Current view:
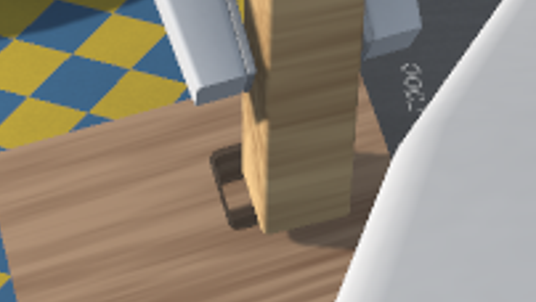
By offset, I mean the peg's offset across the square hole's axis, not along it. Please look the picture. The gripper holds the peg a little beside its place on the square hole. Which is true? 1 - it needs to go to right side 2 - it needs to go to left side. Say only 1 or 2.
2

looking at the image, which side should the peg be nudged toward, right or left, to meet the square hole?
left

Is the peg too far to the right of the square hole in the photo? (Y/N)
Y

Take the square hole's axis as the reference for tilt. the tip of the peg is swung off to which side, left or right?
left

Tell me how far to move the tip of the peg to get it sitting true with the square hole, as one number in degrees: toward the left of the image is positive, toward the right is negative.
-6°

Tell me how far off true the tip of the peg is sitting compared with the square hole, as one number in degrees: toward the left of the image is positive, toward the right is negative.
6°

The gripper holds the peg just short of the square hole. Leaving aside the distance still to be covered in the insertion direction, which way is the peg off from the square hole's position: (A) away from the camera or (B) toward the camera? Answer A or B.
B
